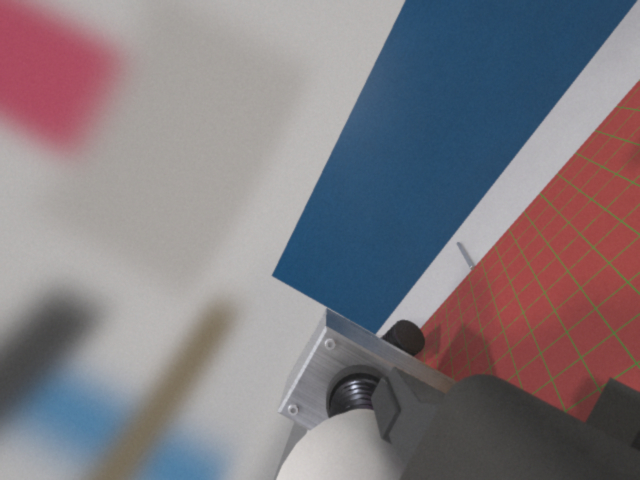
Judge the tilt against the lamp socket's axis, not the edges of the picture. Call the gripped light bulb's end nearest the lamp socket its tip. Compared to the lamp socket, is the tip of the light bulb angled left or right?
Right.
